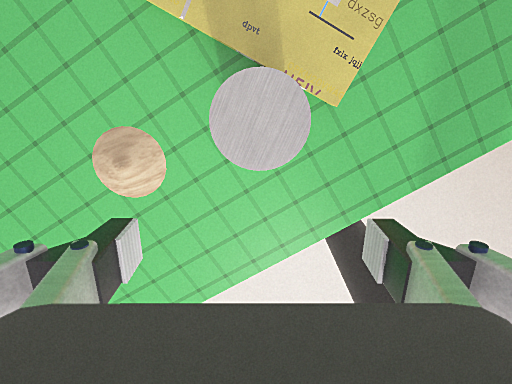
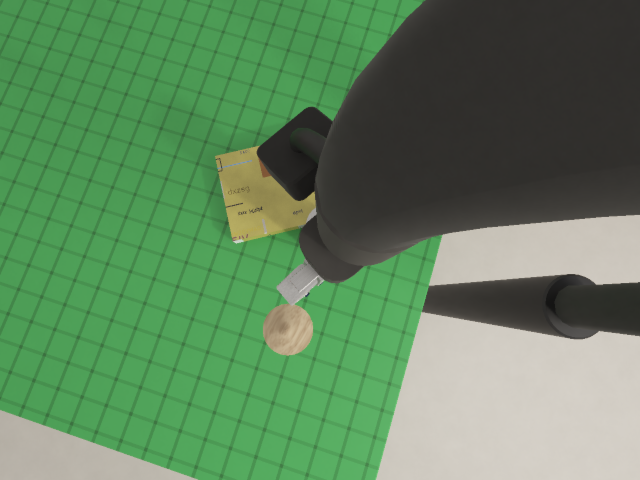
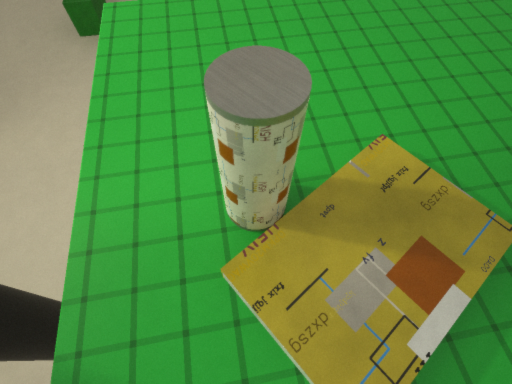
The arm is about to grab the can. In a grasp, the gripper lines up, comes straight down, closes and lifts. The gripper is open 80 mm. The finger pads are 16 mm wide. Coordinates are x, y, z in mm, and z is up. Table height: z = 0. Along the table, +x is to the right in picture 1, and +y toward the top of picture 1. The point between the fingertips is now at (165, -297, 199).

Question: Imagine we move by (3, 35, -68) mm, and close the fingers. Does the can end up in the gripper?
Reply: Yes.

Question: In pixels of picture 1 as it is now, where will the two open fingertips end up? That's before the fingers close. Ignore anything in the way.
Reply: (181, 117) and (333, 117)

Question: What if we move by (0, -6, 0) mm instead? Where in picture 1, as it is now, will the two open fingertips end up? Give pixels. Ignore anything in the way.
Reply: (142, 252) and (362, 252)

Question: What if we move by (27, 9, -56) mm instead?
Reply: (227, 170) and (382, 170)

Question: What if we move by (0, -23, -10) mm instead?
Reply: (156, 276) and (349, 276)

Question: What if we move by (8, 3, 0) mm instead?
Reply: (163, 230) and (388, 231)
